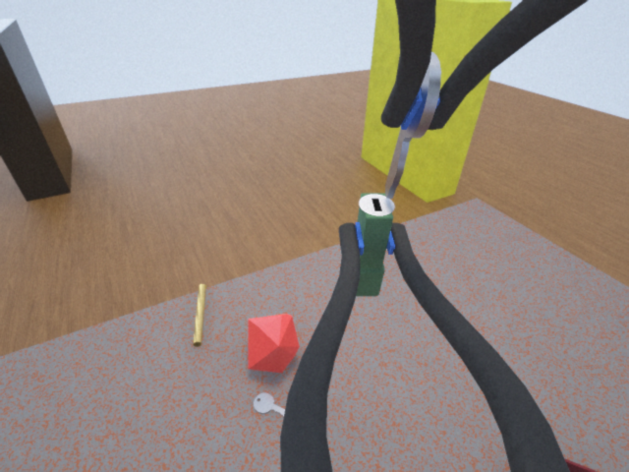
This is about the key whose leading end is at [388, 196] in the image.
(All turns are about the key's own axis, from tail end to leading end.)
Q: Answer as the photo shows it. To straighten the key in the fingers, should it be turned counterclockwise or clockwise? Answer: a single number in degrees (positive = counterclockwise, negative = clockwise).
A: 0
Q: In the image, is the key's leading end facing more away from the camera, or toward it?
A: away
